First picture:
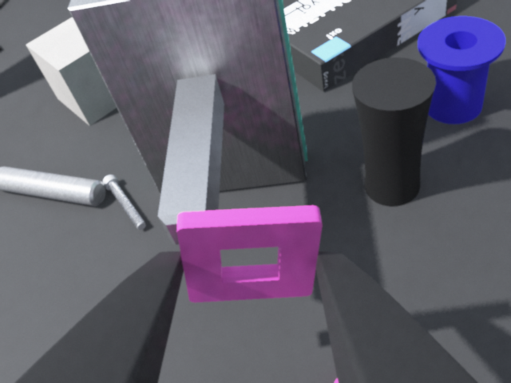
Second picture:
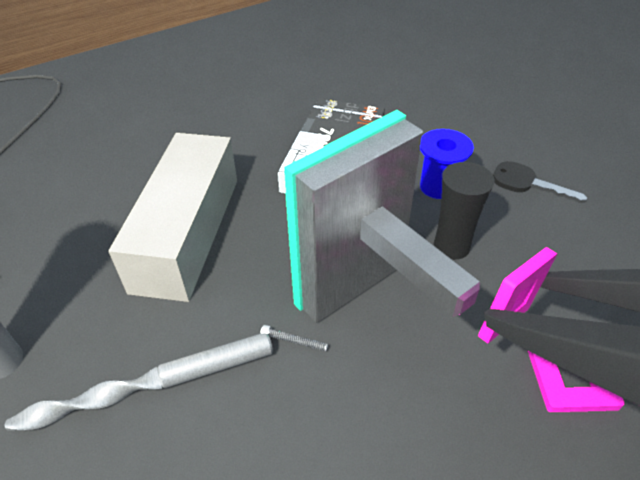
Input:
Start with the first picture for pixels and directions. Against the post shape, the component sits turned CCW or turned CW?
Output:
CW
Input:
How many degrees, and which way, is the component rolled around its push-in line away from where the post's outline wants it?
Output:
10° clockwise.
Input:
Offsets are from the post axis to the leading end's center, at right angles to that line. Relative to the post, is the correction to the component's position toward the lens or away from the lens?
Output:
Away from the lens
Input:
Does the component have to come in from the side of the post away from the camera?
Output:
No
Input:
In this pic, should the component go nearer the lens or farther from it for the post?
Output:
Farther
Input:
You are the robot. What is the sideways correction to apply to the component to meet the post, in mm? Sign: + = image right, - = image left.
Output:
-16.3 mm
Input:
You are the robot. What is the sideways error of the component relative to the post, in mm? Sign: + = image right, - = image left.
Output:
+16.3 mm
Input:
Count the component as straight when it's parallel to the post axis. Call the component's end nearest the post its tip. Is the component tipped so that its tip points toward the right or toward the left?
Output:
Its tip points toward the left.
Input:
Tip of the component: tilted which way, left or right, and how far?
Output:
4° to the left
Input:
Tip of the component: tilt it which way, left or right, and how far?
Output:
4° to the right
